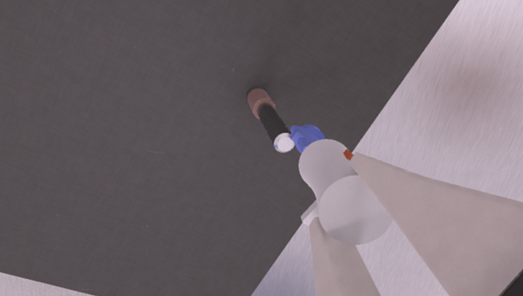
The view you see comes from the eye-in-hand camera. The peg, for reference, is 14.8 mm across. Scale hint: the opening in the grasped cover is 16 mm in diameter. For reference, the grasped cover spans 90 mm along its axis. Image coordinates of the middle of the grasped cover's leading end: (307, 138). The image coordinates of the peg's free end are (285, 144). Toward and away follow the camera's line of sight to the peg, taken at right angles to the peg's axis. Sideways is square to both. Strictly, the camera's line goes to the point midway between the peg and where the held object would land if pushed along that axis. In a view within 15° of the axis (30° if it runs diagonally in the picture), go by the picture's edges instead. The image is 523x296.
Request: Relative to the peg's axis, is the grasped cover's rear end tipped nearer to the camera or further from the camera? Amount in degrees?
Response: 14 degrees nearer
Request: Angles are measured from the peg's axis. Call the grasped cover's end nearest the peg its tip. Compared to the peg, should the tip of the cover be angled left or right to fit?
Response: Left.
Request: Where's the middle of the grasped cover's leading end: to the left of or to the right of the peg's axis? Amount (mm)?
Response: 14.6 mm right
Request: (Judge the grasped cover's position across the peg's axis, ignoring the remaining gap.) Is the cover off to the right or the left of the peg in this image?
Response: The right
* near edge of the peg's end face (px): (281, 138)
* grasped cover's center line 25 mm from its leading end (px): (316, 151)
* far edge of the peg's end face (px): (289, 149)
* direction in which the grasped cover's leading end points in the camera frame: [0.05, -0.14, 0.99]
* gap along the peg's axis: 2.5 mm
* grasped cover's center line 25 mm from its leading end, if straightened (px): (323, 158)
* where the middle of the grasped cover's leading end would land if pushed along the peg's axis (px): (306, 136)
